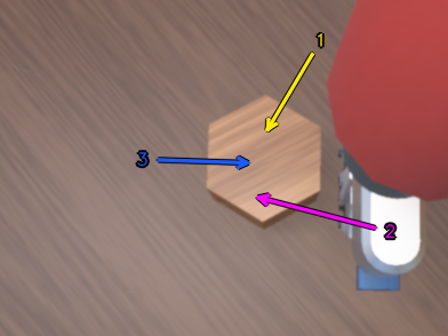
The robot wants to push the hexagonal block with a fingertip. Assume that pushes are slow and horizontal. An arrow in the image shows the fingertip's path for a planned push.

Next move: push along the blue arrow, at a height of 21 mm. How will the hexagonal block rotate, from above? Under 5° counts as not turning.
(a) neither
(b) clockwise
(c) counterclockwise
a
